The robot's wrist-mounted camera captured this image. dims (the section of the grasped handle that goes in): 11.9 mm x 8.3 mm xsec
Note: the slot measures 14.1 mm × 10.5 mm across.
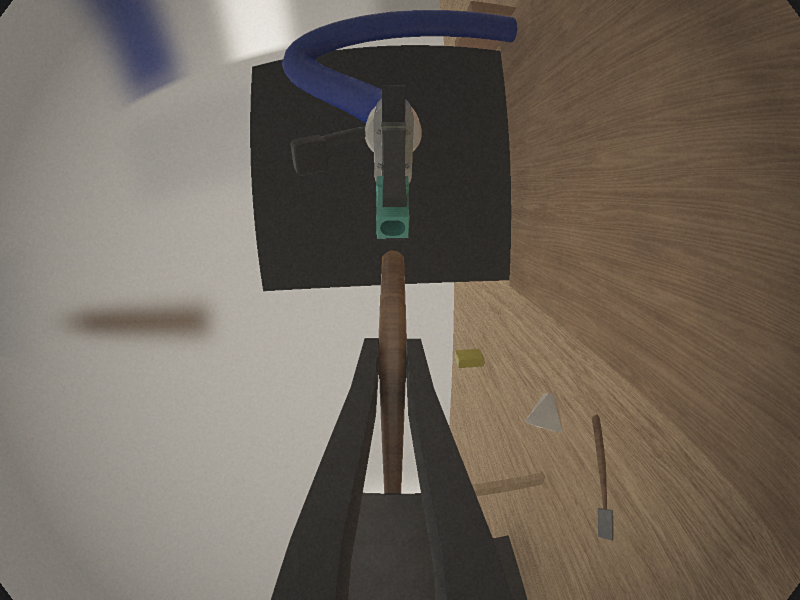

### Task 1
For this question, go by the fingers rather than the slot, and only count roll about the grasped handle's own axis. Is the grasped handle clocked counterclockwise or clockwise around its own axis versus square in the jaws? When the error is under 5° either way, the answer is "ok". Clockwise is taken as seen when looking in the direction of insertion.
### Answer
ok
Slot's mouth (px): (392, 228)
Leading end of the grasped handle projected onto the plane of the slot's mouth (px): (393, 241)
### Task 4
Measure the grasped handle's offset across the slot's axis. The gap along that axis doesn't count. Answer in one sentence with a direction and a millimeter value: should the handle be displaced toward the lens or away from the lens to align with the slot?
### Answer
It should be displaced 9.4 mm toward the lens.
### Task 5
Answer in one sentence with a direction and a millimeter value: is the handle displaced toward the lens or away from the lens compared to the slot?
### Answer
It is displaced 9.4 mm away from the lens.
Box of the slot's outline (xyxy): [380, 220, 405, 235]
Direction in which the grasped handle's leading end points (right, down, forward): [-0.01, -0.72, 0.70]
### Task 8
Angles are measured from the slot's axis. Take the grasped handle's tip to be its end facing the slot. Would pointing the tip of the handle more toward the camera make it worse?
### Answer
No
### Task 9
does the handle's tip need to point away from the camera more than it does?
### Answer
no
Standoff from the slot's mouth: 11.8 mm
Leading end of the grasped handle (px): (393, 254)
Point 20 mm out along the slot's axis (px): (392, 250)
